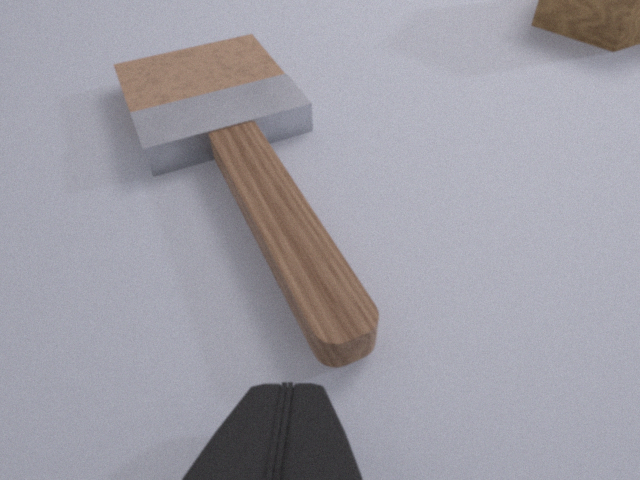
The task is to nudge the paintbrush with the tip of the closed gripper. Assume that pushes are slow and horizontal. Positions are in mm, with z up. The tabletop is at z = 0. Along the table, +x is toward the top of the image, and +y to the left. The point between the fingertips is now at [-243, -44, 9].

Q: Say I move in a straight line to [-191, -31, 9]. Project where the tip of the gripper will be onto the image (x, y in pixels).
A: [251, 230]

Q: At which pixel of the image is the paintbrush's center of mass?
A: [228, 130]

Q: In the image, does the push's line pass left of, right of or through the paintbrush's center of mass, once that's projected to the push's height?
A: Through it

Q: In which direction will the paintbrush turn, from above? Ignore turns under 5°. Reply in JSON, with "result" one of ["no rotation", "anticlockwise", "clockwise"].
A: {"result": "no rotation"}

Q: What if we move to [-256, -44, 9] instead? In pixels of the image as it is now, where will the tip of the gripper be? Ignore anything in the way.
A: [284, 450]

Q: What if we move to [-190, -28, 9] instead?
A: [243, 228]

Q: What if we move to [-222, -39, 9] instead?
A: [270, 316]

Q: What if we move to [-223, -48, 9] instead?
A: [303, 320]

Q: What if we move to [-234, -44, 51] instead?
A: [273, 239]
